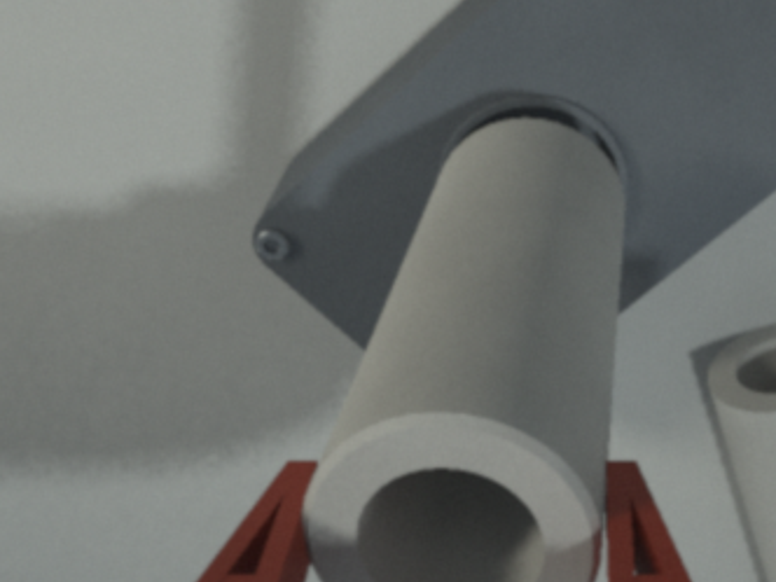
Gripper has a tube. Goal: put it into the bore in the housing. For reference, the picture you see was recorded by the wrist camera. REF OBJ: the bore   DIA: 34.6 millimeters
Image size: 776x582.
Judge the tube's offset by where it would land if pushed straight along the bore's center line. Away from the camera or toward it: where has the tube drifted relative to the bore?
Toward it
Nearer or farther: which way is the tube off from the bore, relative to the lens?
Nearer
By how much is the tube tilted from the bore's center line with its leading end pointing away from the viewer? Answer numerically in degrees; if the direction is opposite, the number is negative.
0.0
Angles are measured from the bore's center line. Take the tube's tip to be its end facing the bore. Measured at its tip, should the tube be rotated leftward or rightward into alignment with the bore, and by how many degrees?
Leftward, 3.7°
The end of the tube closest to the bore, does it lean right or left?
It leans right.
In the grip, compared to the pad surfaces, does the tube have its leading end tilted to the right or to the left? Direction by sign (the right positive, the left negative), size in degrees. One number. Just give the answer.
3.7
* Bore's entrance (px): (533, 187)
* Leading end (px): (529, 206)
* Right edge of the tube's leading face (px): (624, 217)
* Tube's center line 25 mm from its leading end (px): (514, 273)
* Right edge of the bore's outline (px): (620, 194)
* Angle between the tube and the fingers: 3.7°
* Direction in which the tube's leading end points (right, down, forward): [0.06, -0.38, 0.92]
